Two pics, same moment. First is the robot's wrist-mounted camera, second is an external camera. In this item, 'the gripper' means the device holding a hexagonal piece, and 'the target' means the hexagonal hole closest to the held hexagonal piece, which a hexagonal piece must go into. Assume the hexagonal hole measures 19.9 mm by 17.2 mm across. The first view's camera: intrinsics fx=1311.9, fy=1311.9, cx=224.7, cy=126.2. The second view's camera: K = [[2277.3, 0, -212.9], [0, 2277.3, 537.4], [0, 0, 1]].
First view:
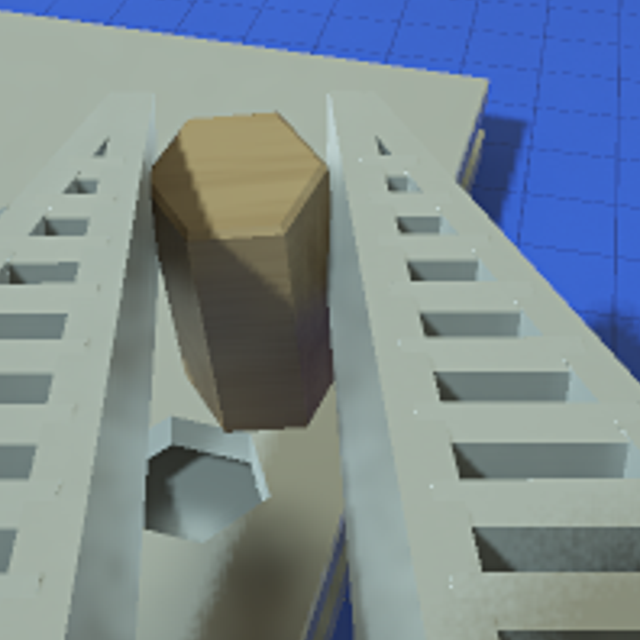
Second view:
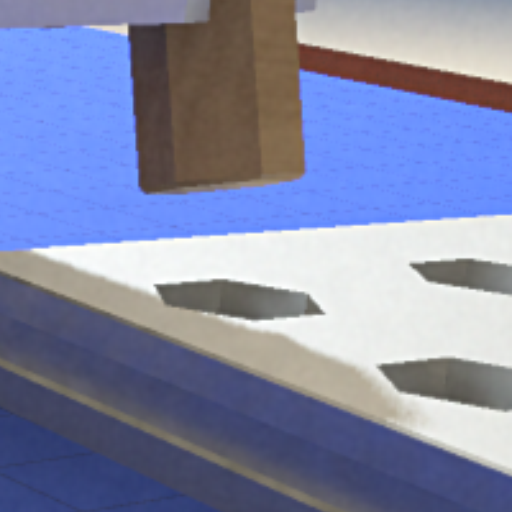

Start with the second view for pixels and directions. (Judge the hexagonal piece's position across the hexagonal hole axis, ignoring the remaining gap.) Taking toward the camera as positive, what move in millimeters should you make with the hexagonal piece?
-9 mm
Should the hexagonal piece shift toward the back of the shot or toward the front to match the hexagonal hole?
Toward the back
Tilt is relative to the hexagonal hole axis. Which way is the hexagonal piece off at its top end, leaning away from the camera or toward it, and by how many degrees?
Away from the camera, 13°
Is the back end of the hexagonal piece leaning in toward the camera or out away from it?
away
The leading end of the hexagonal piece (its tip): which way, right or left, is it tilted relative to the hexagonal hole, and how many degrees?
Right, 11°
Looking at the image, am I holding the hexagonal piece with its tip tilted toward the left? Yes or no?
No
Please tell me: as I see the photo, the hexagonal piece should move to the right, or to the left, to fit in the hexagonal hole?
To the right
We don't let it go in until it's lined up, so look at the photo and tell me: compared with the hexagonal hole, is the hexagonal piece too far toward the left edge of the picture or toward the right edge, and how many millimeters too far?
Toward the left edge, 3 mm
